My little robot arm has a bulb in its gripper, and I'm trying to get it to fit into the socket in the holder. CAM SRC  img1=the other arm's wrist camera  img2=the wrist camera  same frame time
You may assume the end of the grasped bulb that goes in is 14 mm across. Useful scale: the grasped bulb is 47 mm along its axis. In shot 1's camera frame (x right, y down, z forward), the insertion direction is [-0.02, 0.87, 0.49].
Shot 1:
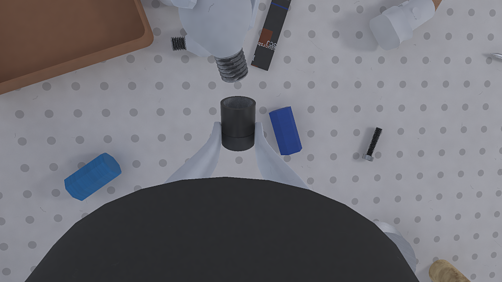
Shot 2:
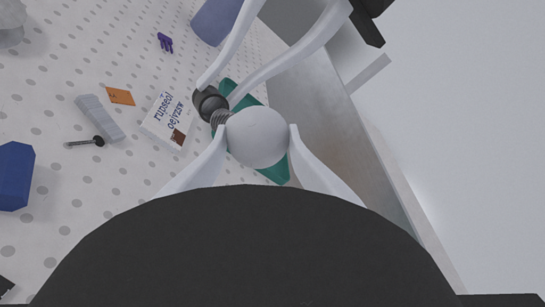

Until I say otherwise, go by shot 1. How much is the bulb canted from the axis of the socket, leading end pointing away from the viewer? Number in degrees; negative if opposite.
15
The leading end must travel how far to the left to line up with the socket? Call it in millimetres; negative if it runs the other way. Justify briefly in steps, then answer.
Leading end at x=235, y=74, socket at x=238, y=102
Gap along the axis ≈ 13.9 mm
Pushed straight in, it lands at x=235, y=101
Its miss has a component of 2.8 px to the left
Scale that way ≈ 1.97 px/mm
Offset = 2.8 / 1.97 = 1.4 mm
Answer: -1.4
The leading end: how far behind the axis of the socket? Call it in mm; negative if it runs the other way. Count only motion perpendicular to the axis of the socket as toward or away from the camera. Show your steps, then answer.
Shot 1: leading end at x=235, y=74, socket at x=238, y=102
Shot 2: leading end at x=220, y=120, socket at x=214, y=109
Let g be the gap along the axis, d the offset away from shot 1's camera, and s the offset to the right in shot 1
s ≈ -1.4 mm
In shot 1 it looks 13.4 mm out along the axis: 0.92 g + 0.39 d = 13.4
In shot 2 it looks -1.1 mm across the axis (right is positive): -0.97 d - 0.25 s = -1.1
Solving: g = 13.9 mm, d = 1.5 mm
Answer: 1.5
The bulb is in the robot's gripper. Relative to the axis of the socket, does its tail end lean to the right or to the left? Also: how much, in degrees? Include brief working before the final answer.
Leading end at x=235, y=74
30 mm back along its center line: x=216, y=15
If it were straight, that would be at x=234, y=8
The difference has a component of 17.3 px to the left
At about 2.35 px/mm, that's 17.3 / 2.35 = 7.4 mm
Its tail end leans asin(7.4 / 30) = 14° that way, so its leading end points to the right
Answer: left, 14 deg
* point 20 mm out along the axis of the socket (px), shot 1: x=237, y=63
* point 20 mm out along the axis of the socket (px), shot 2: x=222, y=120
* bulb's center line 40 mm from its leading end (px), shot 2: x=269, y=142
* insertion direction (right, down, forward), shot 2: [-0.37, -0.40, 0.84]
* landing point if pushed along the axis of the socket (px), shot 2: x=214, y=112
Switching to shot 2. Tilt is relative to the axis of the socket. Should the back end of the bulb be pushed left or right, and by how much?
Left, 21°
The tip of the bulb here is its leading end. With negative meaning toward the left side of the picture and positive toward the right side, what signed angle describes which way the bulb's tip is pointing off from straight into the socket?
-21°
